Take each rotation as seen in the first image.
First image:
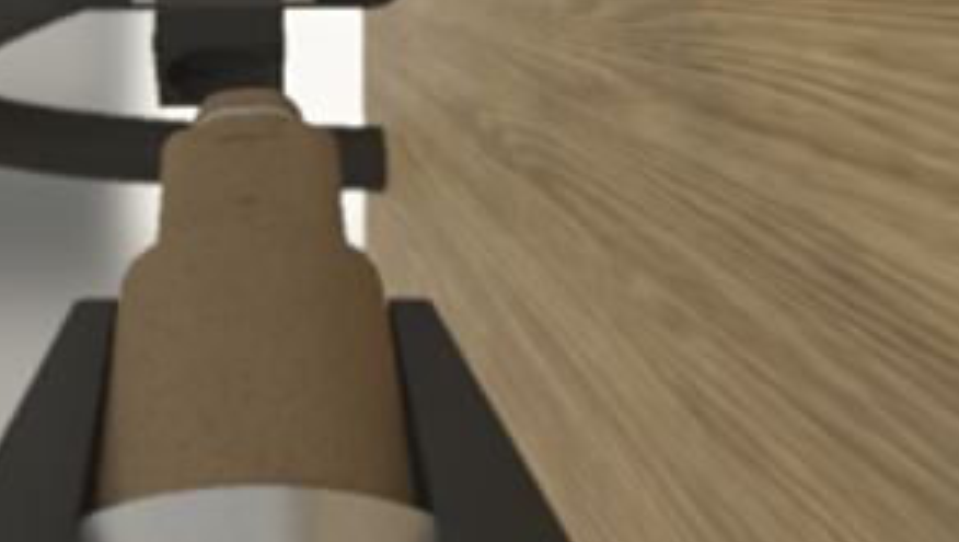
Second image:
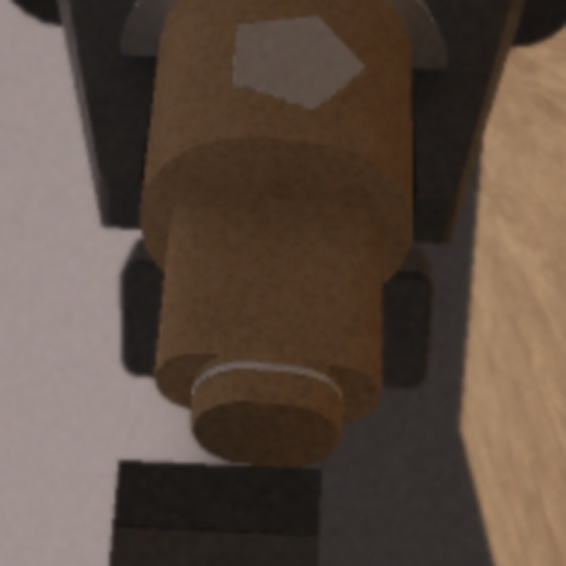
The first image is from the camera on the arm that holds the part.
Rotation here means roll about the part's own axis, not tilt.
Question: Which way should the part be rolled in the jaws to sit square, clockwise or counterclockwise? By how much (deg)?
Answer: Clockwise, 4°
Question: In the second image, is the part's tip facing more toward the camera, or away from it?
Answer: Toward
